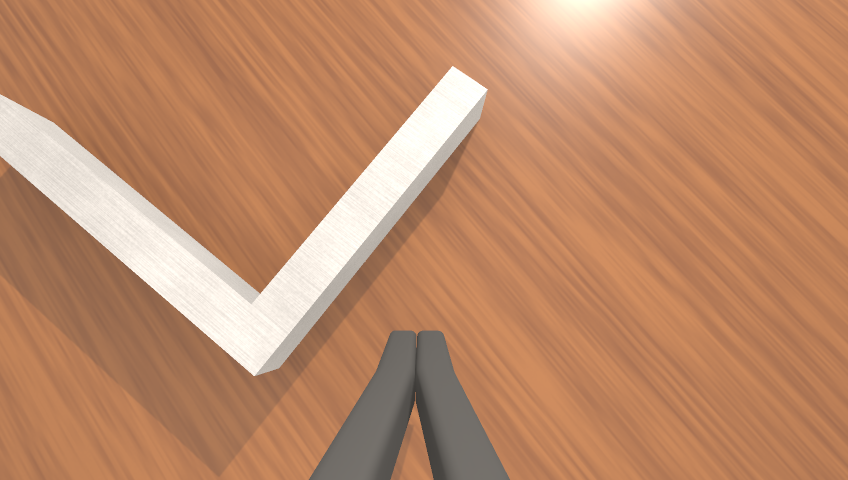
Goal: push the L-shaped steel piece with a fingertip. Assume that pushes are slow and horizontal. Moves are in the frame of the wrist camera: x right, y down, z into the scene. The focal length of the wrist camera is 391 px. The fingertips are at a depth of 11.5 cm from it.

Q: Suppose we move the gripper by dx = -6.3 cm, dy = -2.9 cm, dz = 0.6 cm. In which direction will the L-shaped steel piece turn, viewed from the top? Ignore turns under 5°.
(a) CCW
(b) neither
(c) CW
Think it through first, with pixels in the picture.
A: The push goes from (416, 349) to (212, 250).
In the picture, it goes mostly left.
The center of mass is at (245, 217). Projected to the push's height, it's at (239, 213).
The push's line passes below the center of mass.
Pushing left, below the center of mass, turns it clockwise.
Answer: c
